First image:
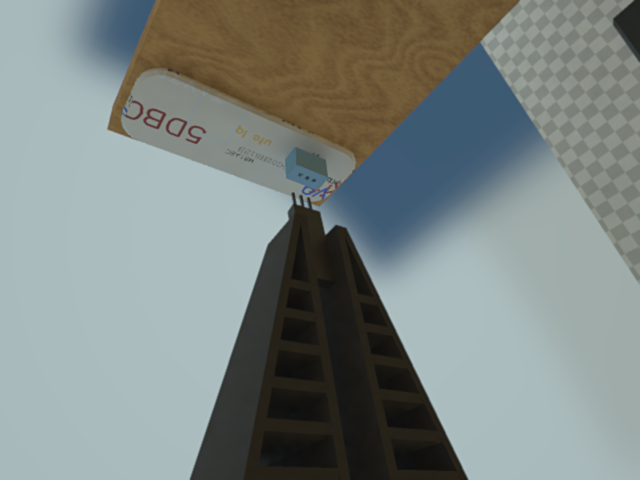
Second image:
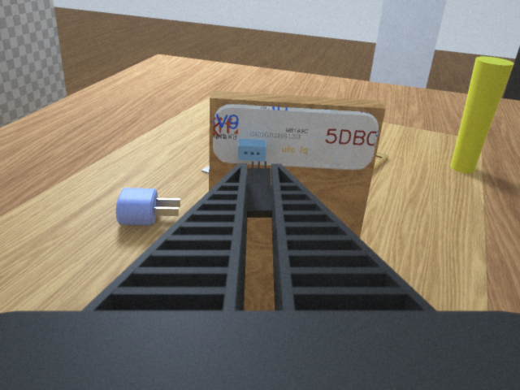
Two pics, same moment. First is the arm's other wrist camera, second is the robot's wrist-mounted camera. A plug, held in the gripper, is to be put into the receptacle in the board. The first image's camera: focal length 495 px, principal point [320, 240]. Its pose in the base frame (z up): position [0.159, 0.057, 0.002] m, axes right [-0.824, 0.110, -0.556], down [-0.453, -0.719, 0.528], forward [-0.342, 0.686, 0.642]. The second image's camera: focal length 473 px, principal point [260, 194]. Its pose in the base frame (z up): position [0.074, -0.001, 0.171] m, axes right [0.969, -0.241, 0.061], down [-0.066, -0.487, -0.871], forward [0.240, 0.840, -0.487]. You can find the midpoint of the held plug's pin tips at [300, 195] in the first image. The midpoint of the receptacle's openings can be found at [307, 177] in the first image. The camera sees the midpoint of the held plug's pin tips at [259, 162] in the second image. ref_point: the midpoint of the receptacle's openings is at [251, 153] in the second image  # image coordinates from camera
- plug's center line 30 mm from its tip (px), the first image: [316, 275]
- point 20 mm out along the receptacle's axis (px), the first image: [312, 230]
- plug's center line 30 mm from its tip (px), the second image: [259, 210]
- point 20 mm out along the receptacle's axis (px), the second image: [251, 175]
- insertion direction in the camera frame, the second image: [0.00, -0.49, 0.87]
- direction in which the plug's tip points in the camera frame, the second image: [-0.01, -0.61, 0.79]
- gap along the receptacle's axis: 8.1 mm
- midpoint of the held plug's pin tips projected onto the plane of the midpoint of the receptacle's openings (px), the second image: [259, 153]
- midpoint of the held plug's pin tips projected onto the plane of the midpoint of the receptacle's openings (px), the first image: [298, 175]

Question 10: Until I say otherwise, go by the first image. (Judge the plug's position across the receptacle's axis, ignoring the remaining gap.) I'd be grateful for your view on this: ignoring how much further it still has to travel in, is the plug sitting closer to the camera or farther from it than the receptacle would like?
closer

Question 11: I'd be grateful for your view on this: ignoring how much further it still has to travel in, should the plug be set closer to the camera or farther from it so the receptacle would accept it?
farther

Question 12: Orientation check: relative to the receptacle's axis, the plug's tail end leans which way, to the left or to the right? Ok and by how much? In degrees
right, 4°

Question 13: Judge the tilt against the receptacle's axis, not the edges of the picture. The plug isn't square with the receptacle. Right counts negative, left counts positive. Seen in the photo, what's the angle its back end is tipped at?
-4°

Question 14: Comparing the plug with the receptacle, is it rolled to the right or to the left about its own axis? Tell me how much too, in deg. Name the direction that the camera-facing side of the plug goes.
left, 4°

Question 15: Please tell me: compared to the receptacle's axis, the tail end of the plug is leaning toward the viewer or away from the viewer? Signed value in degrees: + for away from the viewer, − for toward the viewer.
-7

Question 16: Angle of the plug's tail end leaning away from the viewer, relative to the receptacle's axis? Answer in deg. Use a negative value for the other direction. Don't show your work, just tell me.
-7

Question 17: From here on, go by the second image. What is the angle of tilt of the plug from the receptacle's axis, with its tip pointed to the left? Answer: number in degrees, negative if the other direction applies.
1
